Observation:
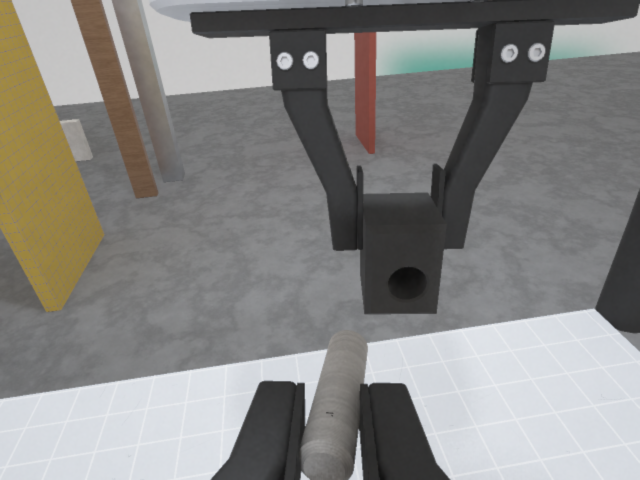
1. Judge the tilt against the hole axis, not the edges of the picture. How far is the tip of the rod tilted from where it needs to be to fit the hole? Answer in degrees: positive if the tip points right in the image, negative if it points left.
+6°

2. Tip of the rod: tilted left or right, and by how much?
Right by 6°

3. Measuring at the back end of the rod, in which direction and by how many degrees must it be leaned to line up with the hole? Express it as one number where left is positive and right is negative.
-6°

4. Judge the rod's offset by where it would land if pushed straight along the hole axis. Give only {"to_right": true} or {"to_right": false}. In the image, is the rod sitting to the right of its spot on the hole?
{"to_right": false}

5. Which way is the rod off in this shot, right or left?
It's off to the left.

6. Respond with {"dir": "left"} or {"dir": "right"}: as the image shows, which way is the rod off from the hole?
{"dir": "left"}

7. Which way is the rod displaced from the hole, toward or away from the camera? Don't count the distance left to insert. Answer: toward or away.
away

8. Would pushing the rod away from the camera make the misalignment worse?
Yes

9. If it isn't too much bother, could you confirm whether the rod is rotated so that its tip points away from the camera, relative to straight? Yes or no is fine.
Yes

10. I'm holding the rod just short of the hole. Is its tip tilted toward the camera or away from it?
Away from the camera.
